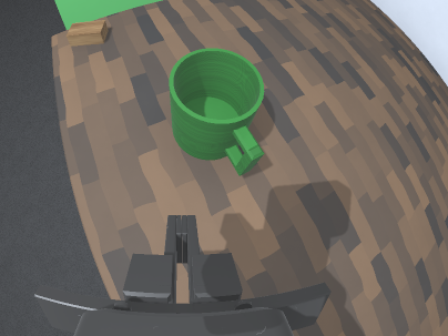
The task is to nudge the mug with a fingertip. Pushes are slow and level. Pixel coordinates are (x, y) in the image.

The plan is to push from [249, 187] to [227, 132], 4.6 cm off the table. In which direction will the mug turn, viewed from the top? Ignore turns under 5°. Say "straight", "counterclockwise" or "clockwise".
straight
